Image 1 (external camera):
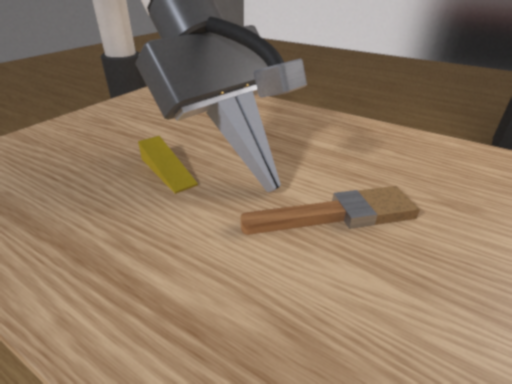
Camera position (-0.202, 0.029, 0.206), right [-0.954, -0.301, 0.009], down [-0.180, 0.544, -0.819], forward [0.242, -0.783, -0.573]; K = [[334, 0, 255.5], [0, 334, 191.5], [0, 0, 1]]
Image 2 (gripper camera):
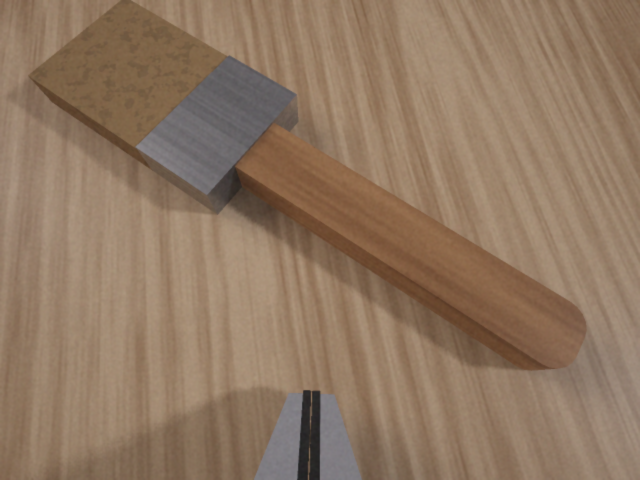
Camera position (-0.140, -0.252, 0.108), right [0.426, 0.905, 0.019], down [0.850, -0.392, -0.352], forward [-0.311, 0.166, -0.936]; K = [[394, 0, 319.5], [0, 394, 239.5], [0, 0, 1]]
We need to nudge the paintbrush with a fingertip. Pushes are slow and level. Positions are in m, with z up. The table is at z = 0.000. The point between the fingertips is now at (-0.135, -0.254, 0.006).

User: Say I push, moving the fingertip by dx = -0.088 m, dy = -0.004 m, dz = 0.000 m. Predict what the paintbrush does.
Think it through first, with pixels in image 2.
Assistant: The push goes from (311, 411) to (177, 133).
In image 2, it goes mostly up.
The center of mass is at (255, 153).
The push's line passes left of the center of mass.
Pushing up, left of the center of mass, turns it clockwise.
Answer: It slides, and turns clockwise by about 15° (seen from above).

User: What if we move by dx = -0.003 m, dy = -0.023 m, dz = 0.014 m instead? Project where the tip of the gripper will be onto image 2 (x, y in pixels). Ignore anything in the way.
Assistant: (198, 452)

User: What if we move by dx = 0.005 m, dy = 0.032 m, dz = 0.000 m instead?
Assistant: (436, 369)

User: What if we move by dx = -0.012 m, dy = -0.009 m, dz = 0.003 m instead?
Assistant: (255, 378)

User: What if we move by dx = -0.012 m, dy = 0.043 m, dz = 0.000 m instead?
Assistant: (439, 290)

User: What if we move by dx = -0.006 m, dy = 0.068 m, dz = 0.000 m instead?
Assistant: (528, 272)

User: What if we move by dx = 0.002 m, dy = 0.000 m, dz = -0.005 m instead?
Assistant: (314, 417)
